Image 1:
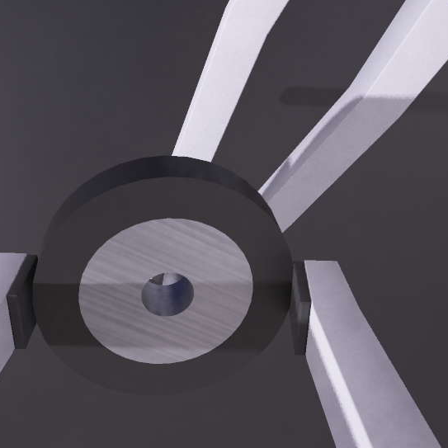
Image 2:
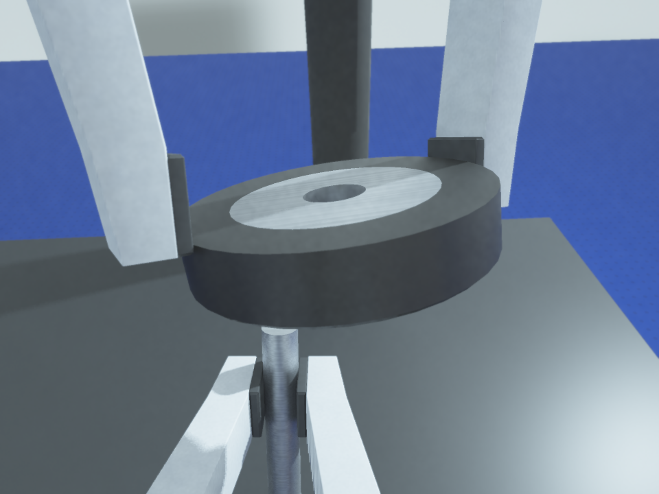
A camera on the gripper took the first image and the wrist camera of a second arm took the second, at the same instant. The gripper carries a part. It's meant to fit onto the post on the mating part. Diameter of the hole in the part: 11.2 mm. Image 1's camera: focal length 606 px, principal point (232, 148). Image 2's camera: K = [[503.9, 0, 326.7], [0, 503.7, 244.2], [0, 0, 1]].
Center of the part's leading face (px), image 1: (164, 264)
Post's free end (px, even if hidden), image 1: (175, 299)
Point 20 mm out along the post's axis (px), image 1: (168, 346)
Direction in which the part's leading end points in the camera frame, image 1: [-0.16, -0.38, 0.91]
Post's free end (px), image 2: (279, 326)
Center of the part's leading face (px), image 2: (342, 253)
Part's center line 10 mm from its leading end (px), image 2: (335, 201)
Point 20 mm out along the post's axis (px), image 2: (277, 248)
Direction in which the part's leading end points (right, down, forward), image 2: [0.14, 0.93, 0.35]
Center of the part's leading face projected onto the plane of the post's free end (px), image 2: (341, 381)
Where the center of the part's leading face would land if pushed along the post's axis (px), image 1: (174, 211)
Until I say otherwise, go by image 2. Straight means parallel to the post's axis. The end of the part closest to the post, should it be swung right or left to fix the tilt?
It should be swung left.
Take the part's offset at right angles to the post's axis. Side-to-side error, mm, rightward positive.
13.4 mm
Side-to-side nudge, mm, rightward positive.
-13.4 mm
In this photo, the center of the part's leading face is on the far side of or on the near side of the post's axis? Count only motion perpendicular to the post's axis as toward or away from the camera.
Near side
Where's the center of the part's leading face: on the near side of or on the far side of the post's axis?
Near side
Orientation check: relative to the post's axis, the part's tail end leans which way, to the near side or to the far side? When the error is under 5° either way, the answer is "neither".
neither
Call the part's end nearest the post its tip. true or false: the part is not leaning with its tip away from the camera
false
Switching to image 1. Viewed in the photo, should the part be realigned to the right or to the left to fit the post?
Right
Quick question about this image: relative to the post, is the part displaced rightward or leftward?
It's displaced leftward.
